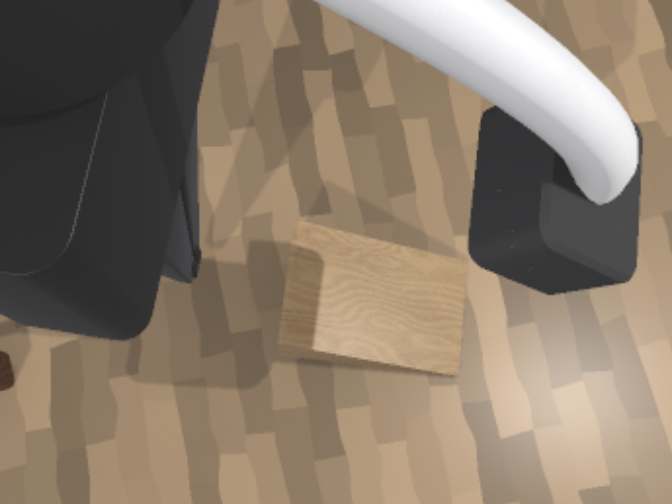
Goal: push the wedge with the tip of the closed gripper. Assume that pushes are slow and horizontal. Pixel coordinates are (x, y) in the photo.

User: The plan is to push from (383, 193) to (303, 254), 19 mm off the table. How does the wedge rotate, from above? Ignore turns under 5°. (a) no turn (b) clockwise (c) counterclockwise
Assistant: c
